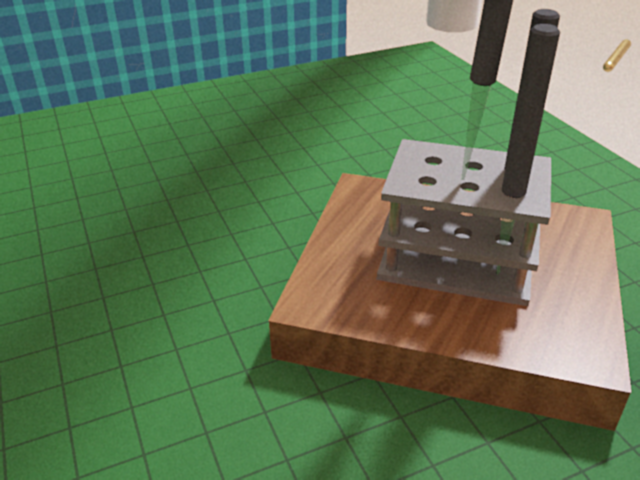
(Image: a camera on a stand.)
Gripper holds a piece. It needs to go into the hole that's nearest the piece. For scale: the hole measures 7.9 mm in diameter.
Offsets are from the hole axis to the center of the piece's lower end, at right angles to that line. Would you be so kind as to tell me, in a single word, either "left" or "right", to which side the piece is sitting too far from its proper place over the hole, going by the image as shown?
left

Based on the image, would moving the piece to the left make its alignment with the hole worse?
Yes

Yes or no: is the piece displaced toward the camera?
No

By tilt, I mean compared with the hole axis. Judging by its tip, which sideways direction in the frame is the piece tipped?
Left
